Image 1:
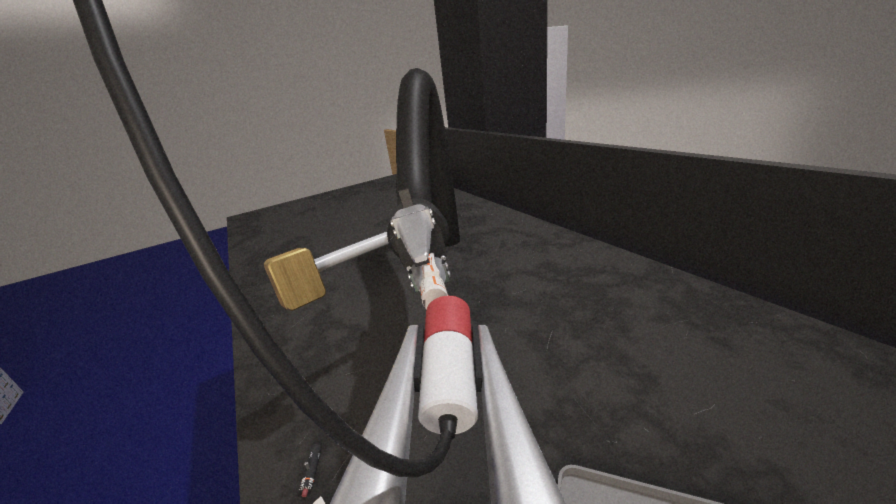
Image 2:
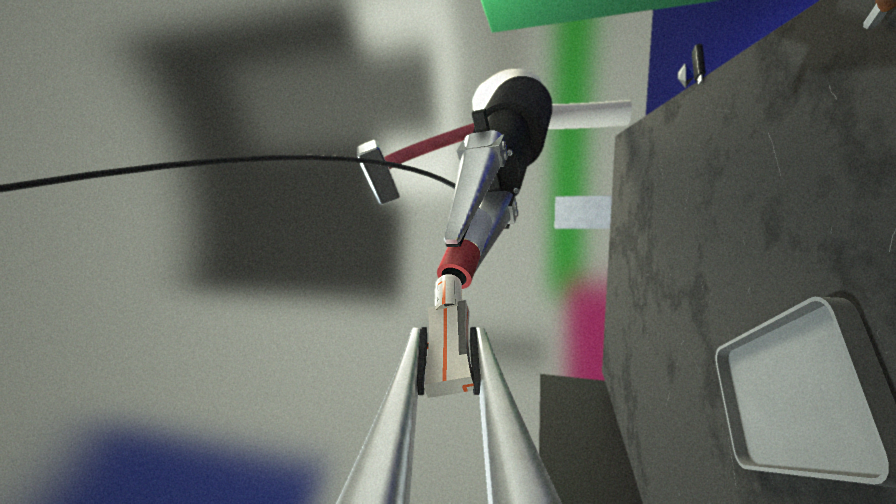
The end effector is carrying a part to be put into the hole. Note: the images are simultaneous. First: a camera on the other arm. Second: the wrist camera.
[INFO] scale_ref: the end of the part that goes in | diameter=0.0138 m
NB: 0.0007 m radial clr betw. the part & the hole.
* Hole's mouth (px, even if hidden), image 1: (447,312)
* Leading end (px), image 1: (435,300)
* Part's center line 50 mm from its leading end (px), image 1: (429,273)
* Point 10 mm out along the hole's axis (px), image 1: (447,298)
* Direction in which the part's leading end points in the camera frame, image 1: [0.12, 0.22, -0.97]
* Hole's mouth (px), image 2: (453,276)
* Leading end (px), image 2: (448,284)
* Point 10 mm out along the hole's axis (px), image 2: (448,289)
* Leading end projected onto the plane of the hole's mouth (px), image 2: (454,268)
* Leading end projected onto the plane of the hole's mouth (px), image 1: (434,316)
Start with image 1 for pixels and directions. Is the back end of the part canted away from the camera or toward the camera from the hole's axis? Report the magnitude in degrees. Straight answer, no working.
Away, 20°
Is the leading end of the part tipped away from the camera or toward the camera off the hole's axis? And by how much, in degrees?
Toward, 20°
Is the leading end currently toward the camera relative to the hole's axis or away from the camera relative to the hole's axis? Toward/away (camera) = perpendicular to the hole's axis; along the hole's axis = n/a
Away
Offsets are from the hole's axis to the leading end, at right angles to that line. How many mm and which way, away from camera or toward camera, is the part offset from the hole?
3 mm away from the camera.
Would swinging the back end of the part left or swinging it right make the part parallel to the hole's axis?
Right
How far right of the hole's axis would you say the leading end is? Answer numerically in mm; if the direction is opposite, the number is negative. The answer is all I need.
-6
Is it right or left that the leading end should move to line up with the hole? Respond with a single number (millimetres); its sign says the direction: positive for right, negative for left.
6
